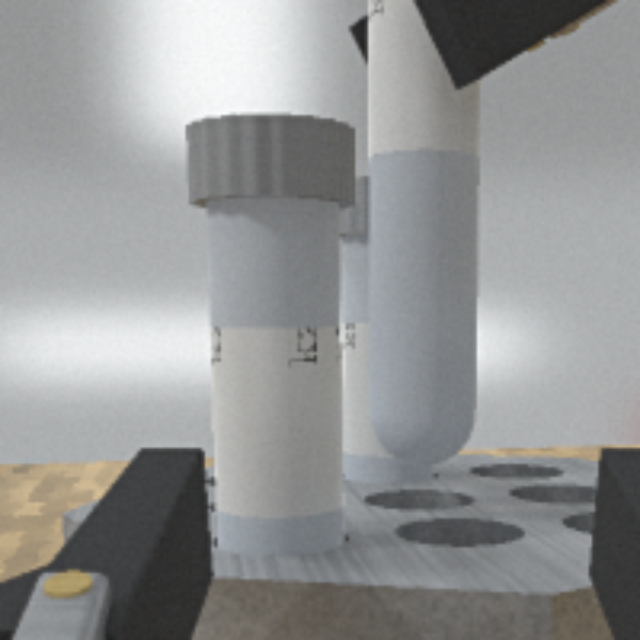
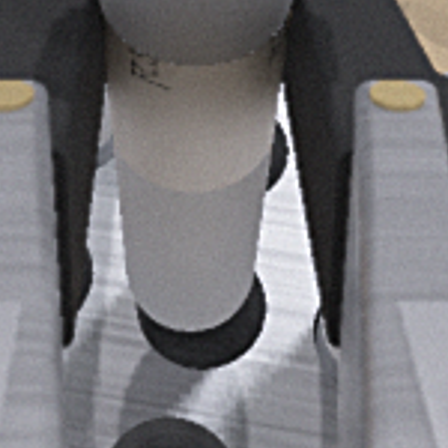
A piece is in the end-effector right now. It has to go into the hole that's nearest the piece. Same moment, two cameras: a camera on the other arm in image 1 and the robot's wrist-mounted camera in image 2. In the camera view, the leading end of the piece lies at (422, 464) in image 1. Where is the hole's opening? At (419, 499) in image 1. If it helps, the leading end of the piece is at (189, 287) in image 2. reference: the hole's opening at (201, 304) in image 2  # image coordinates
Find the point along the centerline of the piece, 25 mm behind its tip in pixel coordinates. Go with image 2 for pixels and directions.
(190, 229)
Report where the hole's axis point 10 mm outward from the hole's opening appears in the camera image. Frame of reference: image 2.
(202, 284)
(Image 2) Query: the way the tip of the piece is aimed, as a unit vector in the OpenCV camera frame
[0.00, 0.57, 0.82]
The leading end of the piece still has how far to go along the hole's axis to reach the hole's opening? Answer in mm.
7.8 mm
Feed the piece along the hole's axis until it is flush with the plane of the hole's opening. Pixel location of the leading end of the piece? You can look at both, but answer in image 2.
(189, 303)
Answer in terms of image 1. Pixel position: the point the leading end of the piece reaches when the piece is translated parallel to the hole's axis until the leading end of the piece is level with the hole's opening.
(422, 501)
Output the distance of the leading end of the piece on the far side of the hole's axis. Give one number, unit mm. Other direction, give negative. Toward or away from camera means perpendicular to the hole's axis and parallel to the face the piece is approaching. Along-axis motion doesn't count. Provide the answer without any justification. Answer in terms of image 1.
-2.1
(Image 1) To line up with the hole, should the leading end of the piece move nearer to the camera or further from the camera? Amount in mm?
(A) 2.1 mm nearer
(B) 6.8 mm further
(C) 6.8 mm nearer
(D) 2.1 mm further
D
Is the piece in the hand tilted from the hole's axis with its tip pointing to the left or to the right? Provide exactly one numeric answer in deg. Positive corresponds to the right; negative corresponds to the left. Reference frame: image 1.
0
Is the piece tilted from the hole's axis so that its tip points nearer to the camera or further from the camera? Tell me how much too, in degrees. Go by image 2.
0°
